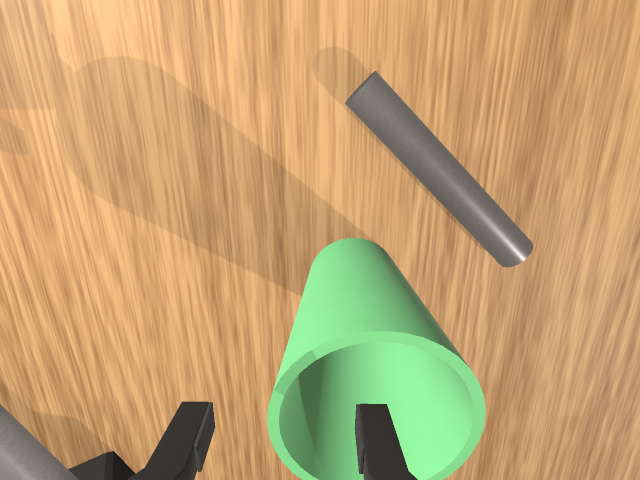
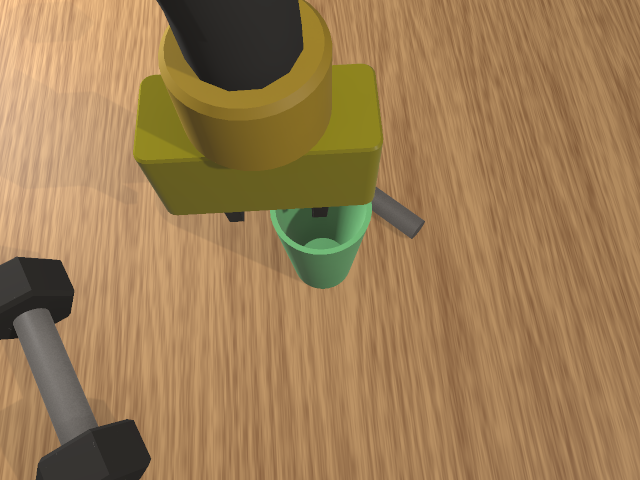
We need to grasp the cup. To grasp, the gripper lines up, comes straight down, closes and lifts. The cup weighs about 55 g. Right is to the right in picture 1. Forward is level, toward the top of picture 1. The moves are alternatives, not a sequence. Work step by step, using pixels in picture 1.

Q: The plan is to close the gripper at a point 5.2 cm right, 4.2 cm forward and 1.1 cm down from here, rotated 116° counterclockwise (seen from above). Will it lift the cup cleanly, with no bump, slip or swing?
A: Open fingertips: [435, 212] and [482, 332]
Their height above the table: 8.3 cm
Way in: clear.
Between the pads: nothing. They close 0.3 cm to the side of it.
Answer: No.

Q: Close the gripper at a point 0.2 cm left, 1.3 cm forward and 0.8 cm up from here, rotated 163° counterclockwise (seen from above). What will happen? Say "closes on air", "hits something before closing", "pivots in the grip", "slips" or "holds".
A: Open fingertips: [195, 381] and [346, 419]
Their height above the table: 10.2 cm
Way in: clear.
Between the pads: nothing. They close 0.5 cm short of it.
Answer: closes on air

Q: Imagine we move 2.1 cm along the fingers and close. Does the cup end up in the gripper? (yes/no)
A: Open fingertips: [229, 369] and [350, 370]
Their height above the table: 7.3 cm
Way in: clear.
The fingers overlap it by 2.4 cm from their tips.
Width at the pads: 0.5 cm
Once gripped, the pads press on it about 5° from head-on.
Weight: about 55 g
Center of mass: [360, 329], 2.9 cm horizontally from the middle of where it's gripped
The pads can hold that.
Answer: yes

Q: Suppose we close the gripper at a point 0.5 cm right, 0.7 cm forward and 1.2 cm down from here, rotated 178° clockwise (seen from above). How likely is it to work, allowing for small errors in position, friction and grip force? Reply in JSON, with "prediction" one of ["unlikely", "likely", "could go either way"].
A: Open fingertips: [235, 372] and [367, 371]
Their height above the table: 8.2 cm
Way in: clear.
The fingers overlap it by 1.5 cm from their tips.
Width at the pads: 0.6 cm
Once gripped, the pads press on it head-on.
Weight: about 55 g
Center of mass: [360, 329], 3.0 cm horizontally from the middle of where it's gripped
The pads can hold that.
Answer: {"prediction": "likely"}

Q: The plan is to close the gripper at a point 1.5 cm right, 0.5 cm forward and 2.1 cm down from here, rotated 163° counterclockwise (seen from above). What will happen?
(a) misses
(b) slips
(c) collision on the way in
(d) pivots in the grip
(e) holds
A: Open fingertips: [272, 342] and [389, 374]
Their height above the table: 7.3 cm
Way in: clear.
The fingers overlap it by 2.4 cm from their tips.
Width at the pads: 0.4 cm
Once gripped, the pads press on it head-on.
Weight: about 55 g
Center of mass: [360, 329], 2.9 cm horizontally from the middle of where it's gripped
The pads can hold that.
Answer: e

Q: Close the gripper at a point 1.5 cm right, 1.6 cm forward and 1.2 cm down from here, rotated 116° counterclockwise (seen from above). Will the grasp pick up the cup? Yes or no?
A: Open fingertips: [304, 292] and [361, 395]
Their height above the table: 8.1 cm
Way in: clear.
The fingers overlap it by 1.6 cm from their tips.
Width at the pads: 0.5 cm
Once gripped, the pads press on it head-on.
Weight: about 55 g
Center of mass: [360, 329], 3.0 cm horizontally from the middle of where it's gripped
The pads can hold that.
Answer: Yes

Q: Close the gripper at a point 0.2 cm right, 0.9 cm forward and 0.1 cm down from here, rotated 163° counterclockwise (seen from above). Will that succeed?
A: Open fingertips: [220, 371] and [358, 407]
Their height above the table: 9.2 cm
Way in: clear.
The fingers overlap it by 0.4 cm from their tips.
Width at the pads: 0.4 cm
Once gripped, the pads press on it head-on.
Weight: about 55 g
Center of mass: [360, 329], 3.0 cm horizontally from the middle of where it's gripped
The pads can hold that.
Answer: Yes.
